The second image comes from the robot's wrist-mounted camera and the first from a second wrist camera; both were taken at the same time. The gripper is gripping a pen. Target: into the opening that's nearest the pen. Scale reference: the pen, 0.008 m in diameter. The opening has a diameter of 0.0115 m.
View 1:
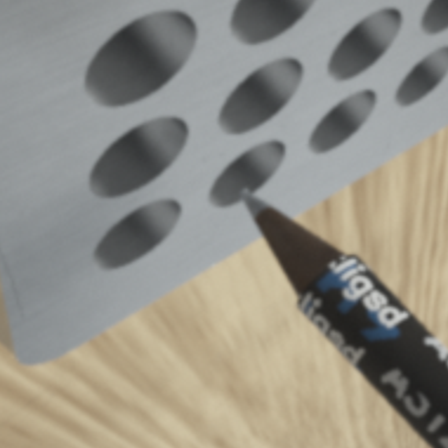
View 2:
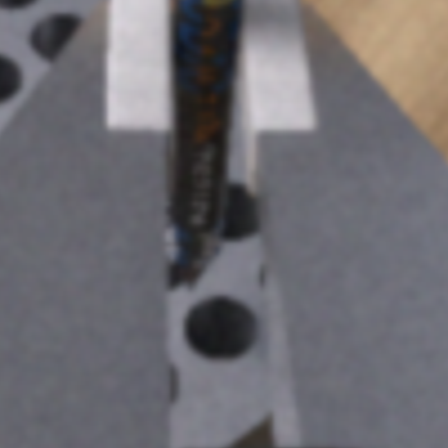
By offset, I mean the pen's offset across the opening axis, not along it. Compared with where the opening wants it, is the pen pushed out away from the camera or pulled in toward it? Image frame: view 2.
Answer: Pushed out
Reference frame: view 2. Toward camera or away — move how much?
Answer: 1.0 mm toward the camera.
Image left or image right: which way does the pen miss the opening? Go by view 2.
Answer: Image left
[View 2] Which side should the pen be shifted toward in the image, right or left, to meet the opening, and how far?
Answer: Right, 5.0 mm
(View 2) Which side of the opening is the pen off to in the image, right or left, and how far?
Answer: Left, 5.0 mm
